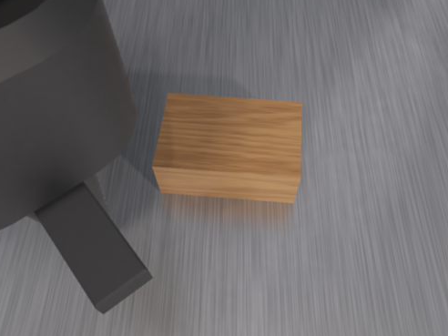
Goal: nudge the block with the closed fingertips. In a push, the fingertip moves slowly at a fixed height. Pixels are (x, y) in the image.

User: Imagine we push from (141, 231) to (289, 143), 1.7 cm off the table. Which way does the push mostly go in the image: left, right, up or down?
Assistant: right

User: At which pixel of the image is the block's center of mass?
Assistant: (230, 147)

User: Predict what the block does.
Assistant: It slides, and turns counterclockwise by about 30° (seen from above).
